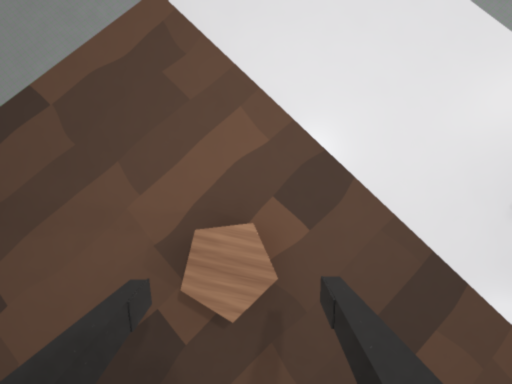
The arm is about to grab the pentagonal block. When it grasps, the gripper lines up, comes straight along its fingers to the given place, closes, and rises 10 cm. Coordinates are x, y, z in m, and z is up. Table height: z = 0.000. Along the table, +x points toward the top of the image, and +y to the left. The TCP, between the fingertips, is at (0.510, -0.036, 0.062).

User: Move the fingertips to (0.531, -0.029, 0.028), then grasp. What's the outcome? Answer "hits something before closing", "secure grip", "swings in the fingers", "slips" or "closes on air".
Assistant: closes on air
